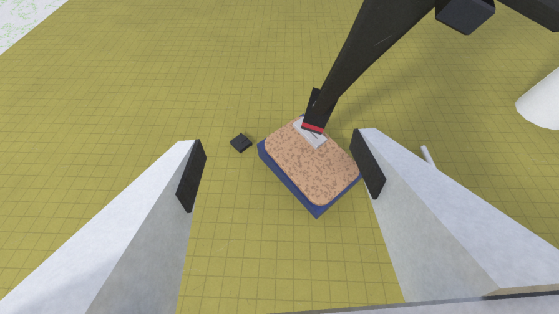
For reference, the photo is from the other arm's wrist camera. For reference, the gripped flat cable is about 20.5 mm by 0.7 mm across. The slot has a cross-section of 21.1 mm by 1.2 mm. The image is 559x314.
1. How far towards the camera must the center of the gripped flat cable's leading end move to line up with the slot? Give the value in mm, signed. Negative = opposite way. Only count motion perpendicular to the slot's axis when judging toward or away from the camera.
-4
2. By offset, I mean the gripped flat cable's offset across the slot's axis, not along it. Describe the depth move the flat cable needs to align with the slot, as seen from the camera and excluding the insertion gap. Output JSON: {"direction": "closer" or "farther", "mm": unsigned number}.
{"direction": "farther", "mm": 4}
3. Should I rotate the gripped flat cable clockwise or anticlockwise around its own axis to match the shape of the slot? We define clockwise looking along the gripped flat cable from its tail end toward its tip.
Clockwise
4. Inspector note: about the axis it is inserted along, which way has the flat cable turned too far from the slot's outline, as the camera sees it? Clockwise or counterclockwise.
counterclockwise
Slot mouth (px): (310, 131)
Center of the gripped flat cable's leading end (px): (310, 131)
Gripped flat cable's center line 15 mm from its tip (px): (314, 122)
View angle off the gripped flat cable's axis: 36°
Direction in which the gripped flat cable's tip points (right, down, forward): [-0.08, 0.45, 0.89]
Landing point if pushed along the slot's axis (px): (309, 134)
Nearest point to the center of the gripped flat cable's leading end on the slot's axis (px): (311, 127)
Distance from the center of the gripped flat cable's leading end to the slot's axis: 4 mm
